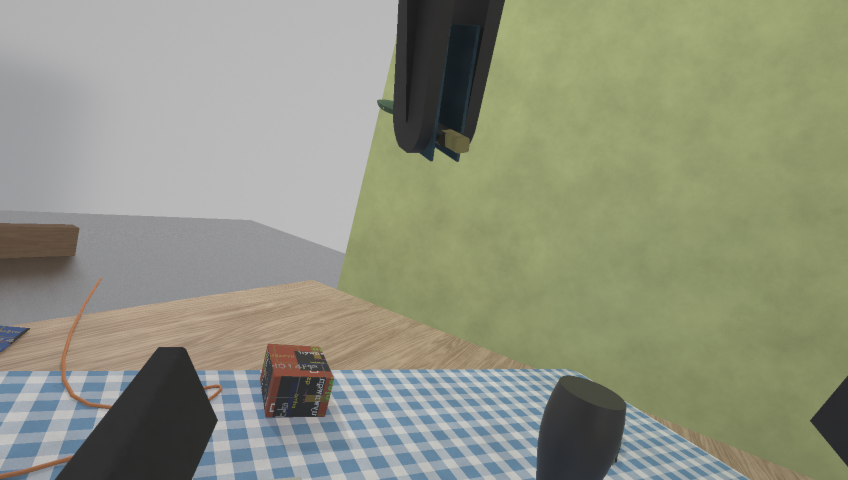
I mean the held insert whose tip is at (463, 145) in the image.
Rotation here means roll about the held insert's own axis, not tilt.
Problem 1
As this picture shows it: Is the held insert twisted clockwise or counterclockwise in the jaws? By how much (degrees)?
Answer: counterclockwise, 7°
